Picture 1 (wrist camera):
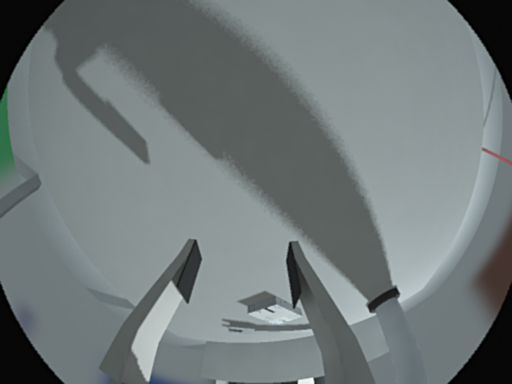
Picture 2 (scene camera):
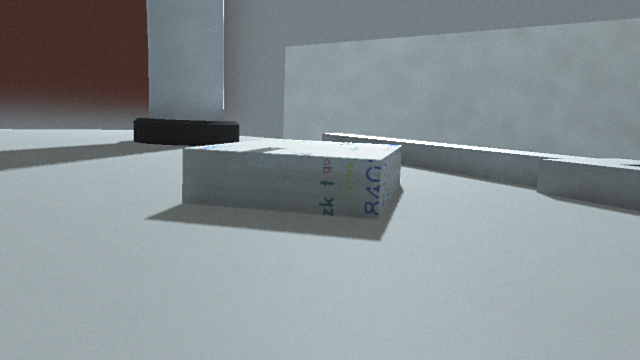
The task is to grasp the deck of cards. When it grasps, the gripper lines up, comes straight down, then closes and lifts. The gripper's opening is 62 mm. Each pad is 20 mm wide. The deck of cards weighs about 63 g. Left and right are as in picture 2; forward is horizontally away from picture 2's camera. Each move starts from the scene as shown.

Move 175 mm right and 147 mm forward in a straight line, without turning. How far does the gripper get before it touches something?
All the way

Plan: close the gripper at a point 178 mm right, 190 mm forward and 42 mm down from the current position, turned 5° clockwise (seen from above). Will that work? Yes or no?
No
